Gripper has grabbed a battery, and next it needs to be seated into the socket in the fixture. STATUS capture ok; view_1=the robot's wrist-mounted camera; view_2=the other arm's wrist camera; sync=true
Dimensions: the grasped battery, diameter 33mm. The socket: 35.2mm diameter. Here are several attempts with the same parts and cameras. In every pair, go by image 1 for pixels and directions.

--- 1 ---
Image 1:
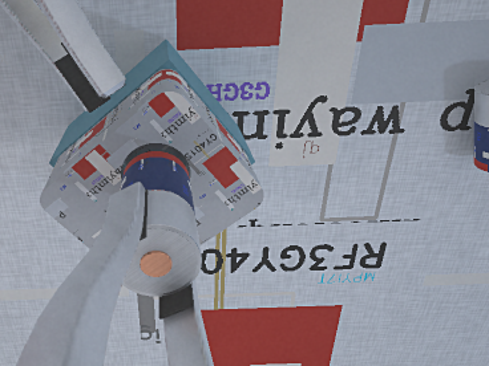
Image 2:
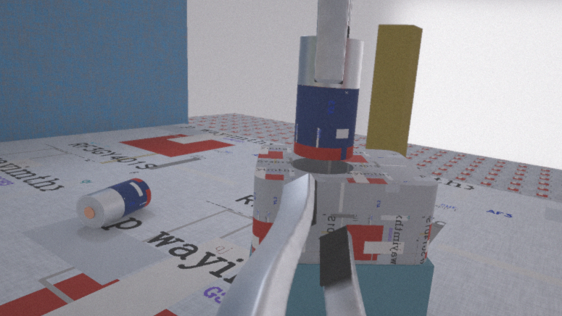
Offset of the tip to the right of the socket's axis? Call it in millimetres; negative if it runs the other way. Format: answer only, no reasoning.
0.0
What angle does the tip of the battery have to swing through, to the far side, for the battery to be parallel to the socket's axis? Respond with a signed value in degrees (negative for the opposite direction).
0
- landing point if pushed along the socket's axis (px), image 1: (155, 175)

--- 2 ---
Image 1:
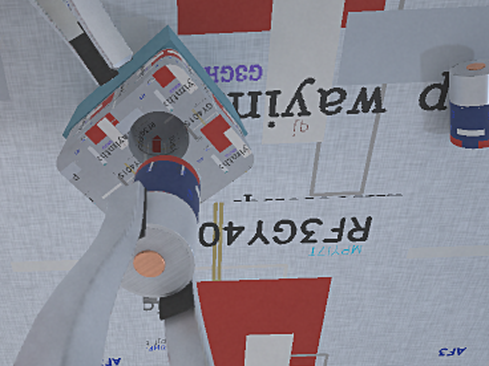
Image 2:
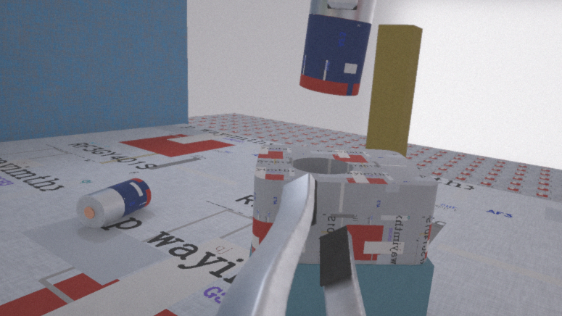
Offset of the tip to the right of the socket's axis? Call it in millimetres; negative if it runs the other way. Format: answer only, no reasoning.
3.5
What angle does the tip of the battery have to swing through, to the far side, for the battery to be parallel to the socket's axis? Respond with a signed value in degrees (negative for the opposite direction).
-2
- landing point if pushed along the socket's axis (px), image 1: (165, 150)

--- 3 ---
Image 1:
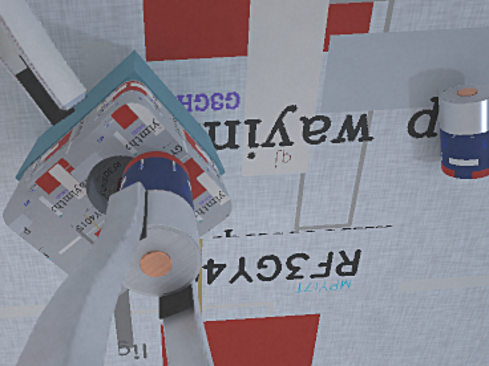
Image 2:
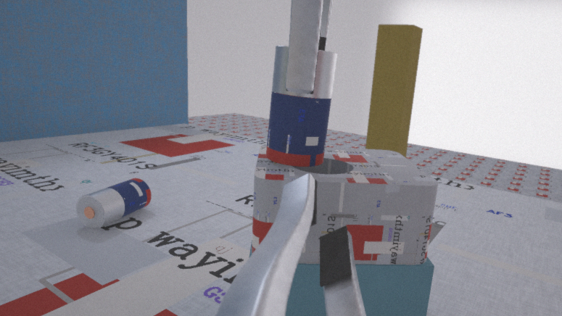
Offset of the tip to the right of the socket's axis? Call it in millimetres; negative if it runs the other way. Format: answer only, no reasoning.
16.8
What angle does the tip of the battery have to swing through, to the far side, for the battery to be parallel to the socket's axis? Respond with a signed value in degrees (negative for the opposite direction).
1
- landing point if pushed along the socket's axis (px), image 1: (155, 180)

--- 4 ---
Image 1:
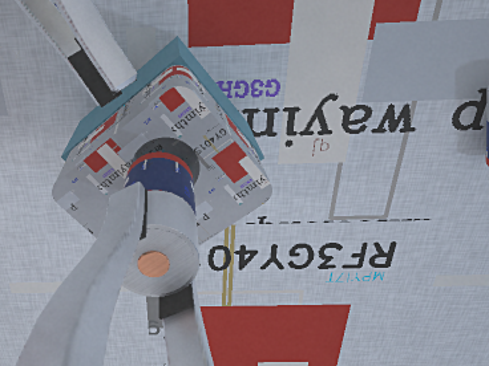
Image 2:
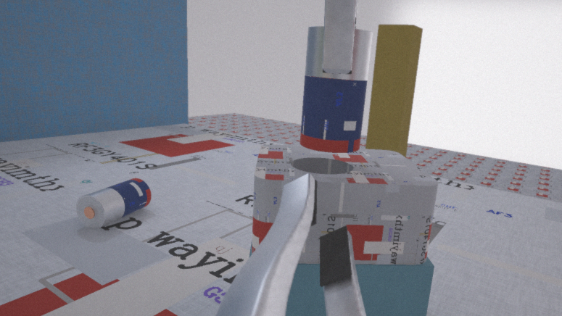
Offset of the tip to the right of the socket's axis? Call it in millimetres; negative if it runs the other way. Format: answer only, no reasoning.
-2.8
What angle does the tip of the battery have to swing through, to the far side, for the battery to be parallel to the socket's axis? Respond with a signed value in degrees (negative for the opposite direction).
0
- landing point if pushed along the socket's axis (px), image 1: (159, 171)

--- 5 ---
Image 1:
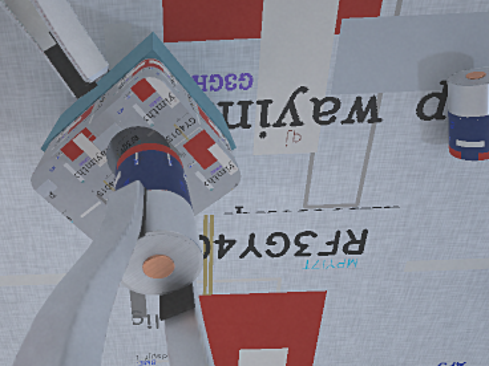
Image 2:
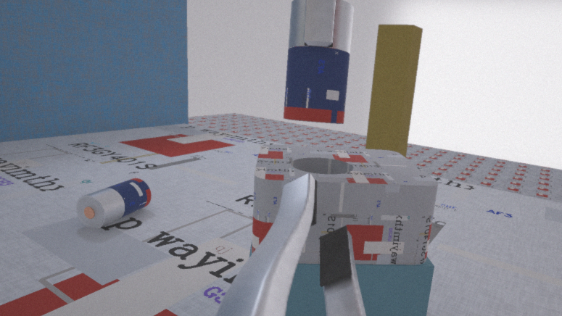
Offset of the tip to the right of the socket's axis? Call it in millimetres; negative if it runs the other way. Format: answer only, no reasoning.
5.6
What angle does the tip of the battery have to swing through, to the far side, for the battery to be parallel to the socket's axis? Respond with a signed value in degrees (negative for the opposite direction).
6
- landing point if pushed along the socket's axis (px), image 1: (149, 151)
